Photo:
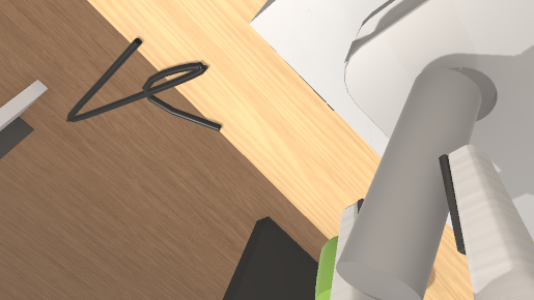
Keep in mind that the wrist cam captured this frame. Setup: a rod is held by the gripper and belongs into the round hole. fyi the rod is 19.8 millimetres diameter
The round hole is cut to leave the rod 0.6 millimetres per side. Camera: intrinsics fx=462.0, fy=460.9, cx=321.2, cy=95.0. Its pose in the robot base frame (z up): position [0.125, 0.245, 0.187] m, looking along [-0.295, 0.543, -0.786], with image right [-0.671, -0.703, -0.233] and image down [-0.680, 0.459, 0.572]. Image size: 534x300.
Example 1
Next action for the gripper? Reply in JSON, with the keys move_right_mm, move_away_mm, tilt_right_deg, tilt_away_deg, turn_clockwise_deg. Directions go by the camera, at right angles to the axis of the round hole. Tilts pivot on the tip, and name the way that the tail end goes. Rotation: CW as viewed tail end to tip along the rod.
{"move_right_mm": 3.8, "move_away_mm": 4.2, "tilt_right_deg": 13, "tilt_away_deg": -12, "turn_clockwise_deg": 0}
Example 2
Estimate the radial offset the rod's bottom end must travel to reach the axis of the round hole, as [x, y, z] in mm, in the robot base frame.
[-5.6, -0.7, 0.0]
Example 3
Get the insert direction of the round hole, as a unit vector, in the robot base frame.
[0.00, 0.00, -1.00]
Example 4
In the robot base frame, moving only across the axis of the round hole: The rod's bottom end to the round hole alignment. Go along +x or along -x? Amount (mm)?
5.6 mm -x
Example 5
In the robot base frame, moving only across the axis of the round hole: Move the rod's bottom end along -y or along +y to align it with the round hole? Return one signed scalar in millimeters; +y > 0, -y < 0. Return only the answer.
-0.7
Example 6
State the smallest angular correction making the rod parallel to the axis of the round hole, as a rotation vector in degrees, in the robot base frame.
[18, 2, 0]
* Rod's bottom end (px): (446, 93)
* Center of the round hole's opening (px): (459, 96)
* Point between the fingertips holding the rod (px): (408, 183)
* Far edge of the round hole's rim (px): (459, 124)
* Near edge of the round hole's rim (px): (460, 67)
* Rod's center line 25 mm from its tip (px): (422, 161)
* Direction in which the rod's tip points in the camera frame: [0.41, -0.71, 0.57]
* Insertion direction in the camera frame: [0.23, -0.57, 0.79]
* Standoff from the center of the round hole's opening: 4.2 mm
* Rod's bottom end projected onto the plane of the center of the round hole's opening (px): (446, 85)
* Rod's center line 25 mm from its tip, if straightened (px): (444, 150)
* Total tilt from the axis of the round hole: 18°
